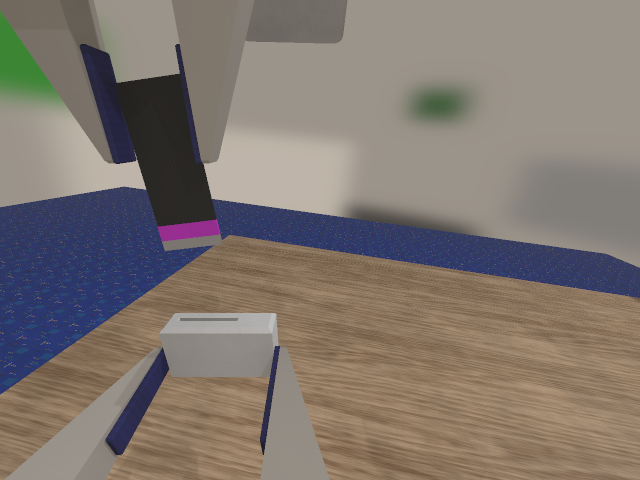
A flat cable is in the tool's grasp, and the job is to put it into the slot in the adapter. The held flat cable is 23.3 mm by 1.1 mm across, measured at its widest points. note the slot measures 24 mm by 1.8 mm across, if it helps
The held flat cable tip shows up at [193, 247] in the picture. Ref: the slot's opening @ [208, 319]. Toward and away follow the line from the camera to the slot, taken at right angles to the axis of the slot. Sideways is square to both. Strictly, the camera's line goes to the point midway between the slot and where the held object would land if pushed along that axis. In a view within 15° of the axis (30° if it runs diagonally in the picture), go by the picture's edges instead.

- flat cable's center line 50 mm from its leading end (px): [156, 110]
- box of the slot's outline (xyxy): [177, 317, 238, 320]
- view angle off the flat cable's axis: 77 deg
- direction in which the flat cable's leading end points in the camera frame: [0.12, 0.95, 0.28]
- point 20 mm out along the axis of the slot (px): [199, 276]
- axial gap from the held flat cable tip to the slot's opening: 28.3 mm
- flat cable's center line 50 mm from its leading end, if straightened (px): [165, 107]
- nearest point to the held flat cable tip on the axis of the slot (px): [195, 257]
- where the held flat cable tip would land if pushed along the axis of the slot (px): [205, 305]
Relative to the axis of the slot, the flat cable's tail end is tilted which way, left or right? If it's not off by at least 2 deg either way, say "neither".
left
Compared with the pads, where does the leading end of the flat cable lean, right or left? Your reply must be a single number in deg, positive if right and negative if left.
7
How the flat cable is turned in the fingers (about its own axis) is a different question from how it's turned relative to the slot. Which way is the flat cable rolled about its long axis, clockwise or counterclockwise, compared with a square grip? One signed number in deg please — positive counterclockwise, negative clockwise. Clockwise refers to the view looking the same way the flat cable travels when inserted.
0
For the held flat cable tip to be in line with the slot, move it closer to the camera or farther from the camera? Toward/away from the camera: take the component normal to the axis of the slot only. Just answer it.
closer
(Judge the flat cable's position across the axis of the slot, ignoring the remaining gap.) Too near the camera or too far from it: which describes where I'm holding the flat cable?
Too far from it.
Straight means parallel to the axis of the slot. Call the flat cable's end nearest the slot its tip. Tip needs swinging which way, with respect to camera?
Away from the camera.
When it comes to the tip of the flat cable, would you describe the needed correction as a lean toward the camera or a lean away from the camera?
Away
